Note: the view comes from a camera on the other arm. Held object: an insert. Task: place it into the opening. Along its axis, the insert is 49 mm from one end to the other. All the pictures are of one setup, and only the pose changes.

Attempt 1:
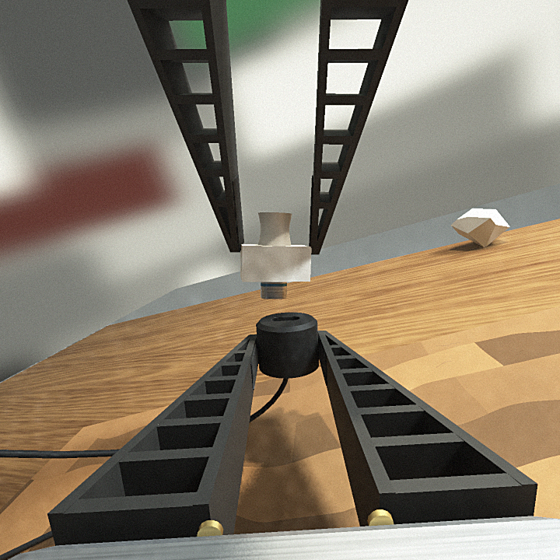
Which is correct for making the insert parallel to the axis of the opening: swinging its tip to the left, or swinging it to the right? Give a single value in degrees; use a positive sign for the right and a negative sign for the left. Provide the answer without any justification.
+4
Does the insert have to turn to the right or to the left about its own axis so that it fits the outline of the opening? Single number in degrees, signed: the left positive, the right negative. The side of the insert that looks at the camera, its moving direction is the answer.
+11
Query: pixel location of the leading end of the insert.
(273, 297)
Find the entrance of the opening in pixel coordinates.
(285, 318)
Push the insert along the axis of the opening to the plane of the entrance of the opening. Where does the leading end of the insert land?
(274, 316)

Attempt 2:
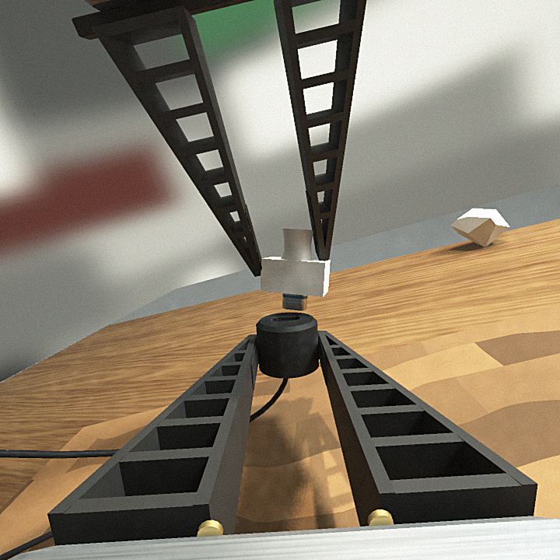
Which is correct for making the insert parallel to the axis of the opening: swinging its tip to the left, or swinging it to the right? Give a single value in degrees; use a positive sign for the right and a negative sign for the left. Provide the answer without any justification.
+6
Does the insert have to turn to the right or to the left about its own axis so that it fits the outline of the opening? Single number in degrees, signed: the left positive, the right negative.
-16
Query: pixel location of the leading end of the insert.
(294, 308)
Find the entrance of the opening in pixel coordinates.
(285, 318)
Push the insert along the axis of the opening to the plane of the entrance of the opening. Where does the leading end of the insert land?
(294, 311)
